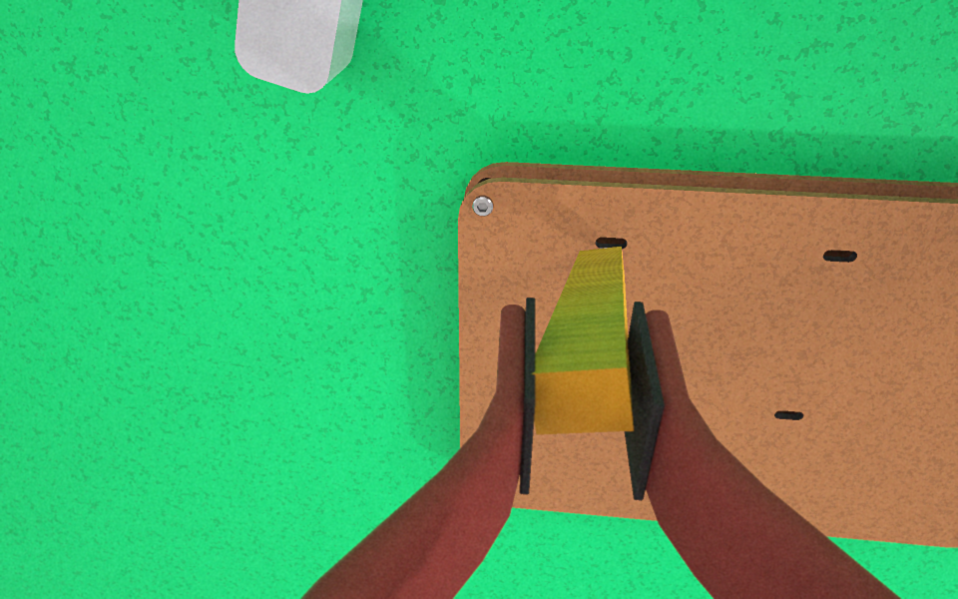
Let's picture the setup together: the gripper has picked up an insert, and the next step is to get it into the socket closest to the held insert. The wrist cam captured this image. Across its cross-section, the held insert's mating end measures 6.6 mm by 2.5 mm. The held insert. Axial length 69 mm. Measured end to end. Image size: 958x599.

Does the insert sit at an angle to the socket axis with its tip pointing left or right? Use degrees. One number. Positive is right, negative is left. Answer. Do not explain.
+3.6
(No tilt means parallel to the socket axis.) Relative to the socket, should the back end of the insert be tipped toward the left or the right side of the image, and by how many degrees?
Toward the right side, 3.6 degrees
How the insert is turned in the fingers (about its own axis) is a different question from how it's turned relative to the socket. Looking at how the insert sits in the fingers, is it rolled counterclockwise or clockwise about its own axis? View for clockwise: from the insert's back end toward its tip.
counterclockwise
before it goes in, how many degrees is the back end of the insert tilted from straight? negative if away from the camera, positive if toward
+12.4°
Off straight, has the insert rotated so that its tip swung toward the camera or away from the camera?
Away from the camera
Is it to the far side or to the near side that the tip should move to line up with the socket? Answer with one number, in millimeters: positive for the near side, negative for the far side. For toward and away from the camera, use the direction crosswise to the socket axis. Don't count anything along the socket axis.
+0.8
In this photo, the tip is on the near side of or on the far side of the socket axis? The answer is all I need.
far side
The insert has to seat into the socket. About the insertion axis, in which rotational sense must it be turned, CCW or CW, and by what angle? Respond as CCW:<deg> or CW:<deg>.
CW:12.0
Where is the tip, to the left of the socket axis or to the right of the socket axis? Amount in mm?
1.7 mm left
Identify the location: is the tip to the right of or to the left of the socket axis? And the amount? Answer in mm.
1.7 mm left
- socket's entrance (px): [611, 243]
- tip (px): [603, 250]
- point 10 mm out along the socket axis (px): [613, 265]
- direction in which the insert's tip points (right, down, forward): [0.21, -0.33, 0.92]
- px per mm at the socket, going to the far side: 4.1
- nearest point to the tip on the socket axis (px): [611, 246]
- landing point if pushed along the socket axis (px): [603, 247]
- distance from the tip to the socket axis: 1.9 mm
